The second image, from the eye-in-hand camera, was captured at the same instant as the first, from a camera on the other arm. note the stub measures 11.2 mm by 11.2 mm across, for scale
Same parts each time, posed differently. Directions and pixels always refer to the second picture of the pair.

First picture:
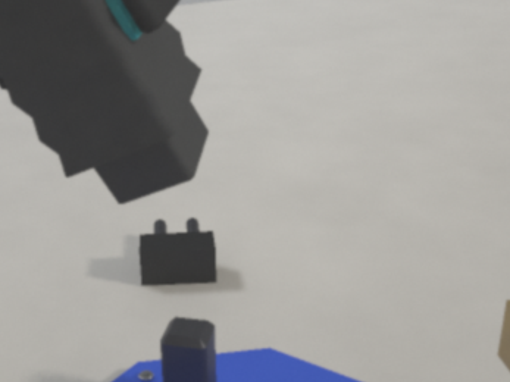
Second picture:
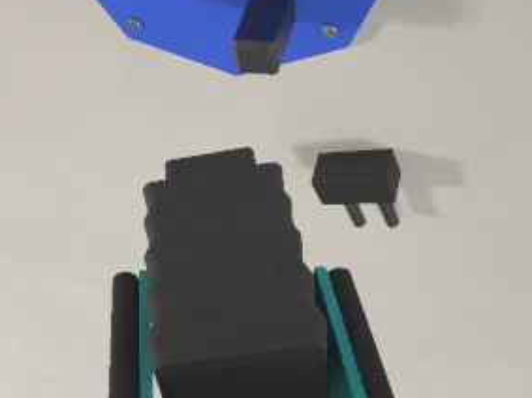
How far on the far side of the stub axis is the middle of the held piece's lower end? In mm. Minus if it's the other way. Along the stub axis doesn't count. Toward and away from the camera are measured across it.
-4.3
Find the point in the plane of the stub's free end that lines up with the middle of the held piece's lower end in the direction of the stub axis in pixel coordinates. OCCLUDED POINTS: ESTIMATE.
(260, 51)
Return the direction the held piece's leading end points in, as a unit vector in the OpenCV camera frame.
[-0.01, -0.67, 0.74]

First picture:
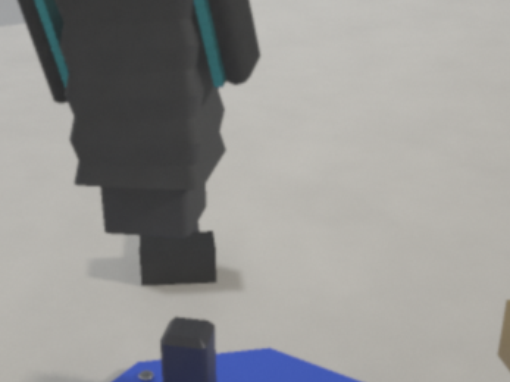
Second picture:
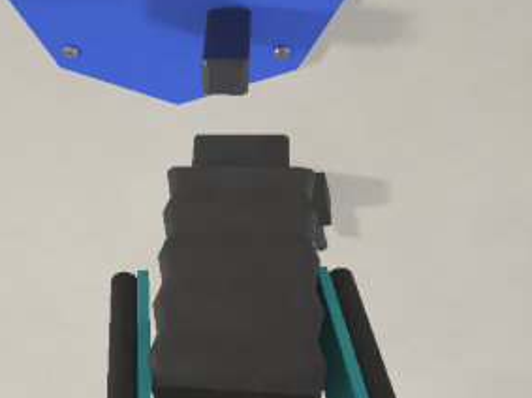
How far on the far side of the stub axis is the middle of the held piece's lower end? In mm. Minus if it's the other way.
-3.9
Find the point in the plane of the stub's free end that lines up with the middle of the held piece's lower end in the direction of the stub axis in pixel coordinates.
(244, 70)
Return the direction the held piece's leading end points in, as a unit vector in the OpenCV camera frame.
[0.10, -0.82, 0.56]

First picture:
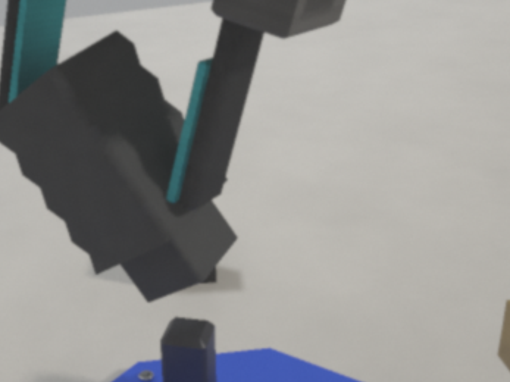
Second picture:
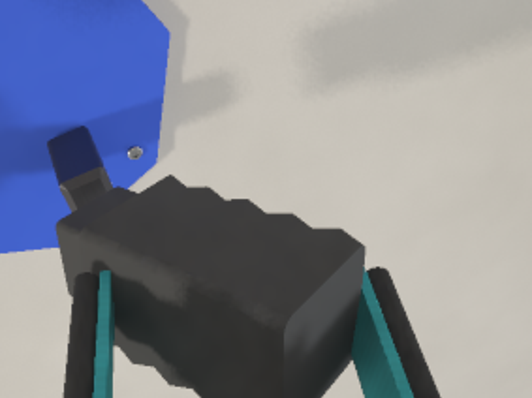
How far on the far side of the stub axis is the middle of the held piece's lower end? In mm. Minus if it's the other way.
-0.6
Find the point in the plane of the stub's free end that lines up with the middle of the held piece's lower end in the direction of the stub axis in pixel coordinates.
(80, 198)
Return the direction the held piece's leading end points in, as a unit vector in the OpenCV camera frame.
[-0.74, -0.29, 0.61]
